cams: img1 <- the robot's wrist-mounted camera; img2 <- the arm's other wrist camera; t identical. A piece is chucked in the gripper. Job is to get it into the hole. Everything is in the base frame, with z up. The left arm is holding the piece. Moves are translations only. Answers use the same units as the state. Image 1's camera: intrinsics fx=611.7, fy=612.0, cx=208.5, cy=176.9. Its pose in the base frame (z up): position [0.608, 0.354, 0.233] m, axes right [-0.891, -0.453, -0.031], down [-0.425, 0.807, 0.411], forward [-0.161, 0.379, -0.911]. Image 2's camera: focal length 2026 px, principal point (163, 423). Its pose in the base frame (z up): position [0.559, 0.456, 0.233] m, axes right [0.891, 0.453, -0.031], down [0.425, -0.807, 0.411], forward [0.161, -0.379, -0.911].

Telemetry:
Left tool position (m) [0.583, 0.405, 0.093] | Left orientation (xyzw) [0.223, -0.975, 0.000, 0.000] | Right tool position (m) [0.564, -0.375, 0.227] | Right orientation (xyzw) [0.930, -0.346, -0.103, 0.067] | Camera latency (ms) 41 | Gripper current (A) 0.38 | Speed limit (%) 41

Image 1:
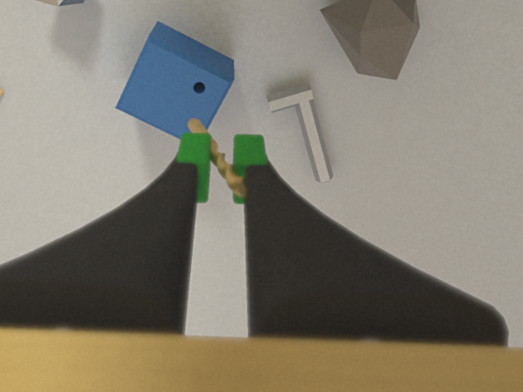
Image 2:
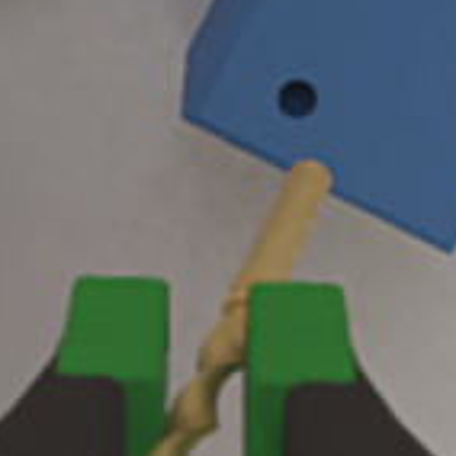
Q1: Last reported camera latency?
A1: 41 ms

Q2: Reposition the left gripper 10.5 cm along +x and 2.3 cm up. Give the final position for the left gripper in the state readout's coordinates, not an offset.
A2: [0.688, 0.405, 0.116]

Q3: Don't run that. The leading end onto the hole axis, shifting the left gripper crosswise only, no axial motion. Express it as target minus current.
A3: [0.001, -0.002, 0.000]
